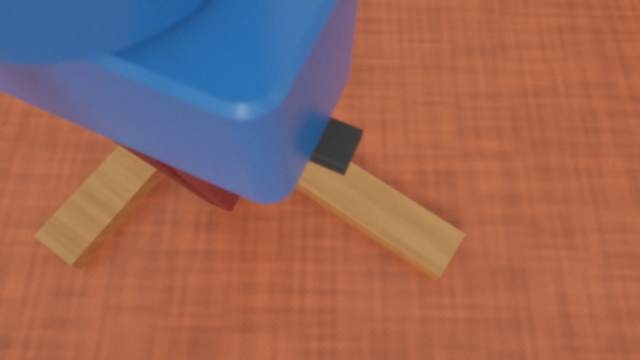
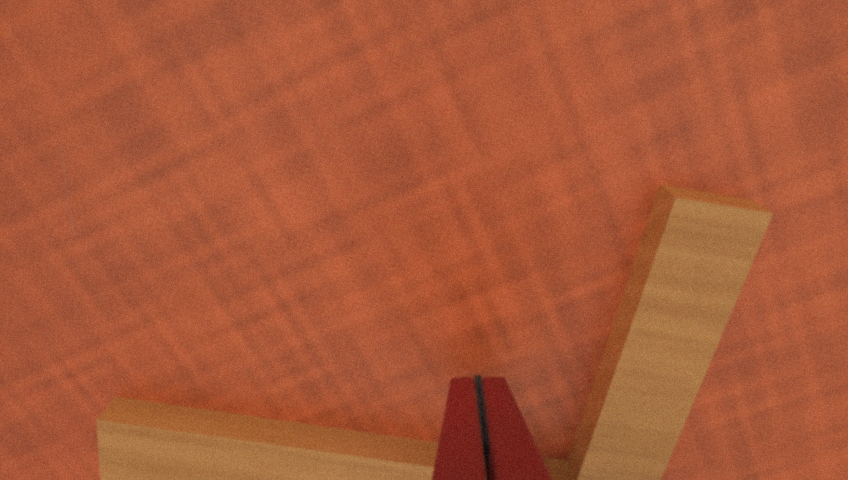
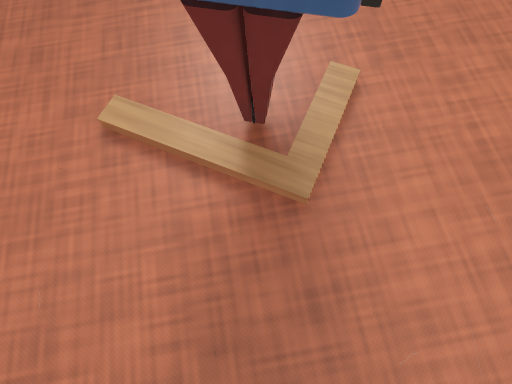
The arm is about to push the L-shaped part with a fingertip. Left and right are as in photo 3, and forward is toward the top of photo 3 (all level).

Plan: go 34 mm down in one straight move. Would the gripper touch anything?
Yes
